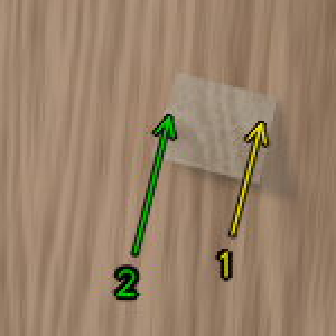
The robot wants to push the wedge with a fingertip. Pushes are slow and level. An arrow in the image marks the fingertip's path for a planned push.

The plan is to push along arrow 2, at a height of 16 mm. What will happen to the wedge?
It slides, and turns clockwise by about 35° (seen from above).

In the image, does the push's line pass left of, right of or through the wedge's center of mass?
Left of it

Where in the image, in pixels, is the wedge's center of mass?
(213, 137)

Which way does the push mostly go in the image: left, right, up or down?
up

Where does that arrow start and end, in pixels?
From (135, 253) to (168, 117)
